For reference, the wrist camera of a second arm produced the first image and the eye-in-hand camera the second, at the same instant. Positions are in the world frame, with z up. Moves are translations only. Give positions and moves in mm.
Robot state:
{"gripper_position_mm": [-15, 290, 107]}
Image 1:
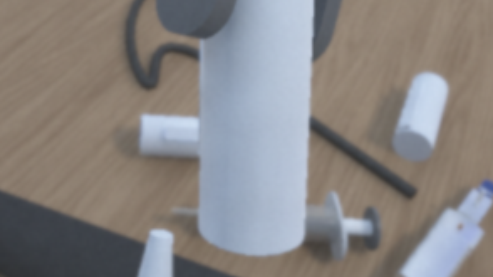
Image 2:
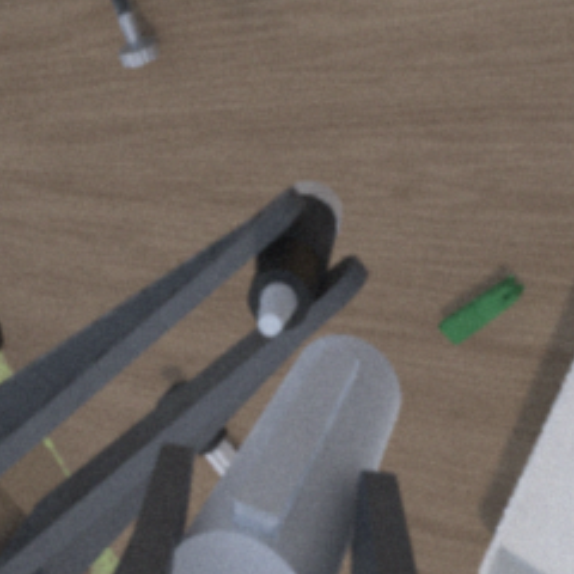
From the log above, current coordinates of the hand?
[-15, 290, 107]
